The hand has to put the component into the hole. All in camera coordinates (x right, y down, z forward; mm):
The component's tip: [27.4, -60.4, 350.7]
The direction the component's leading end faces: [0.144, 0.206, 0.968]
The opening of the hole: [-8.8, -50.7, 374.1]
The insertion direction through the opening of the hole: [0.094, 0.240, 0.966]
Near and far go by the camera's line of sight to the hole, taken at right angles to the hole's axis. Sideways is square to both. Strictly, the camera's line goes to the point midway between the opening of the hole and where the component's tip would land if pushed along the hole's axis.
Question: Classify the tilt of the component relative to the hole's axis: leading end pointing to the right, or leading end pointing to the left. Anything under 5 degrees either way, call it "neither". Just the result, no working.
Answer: neither
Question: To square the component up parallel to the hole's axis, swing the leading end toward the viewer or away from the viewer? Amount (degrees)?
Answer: Toward, 1 degree
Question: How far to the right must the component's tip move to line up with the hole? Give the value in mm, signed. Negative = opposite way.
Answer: -38.6
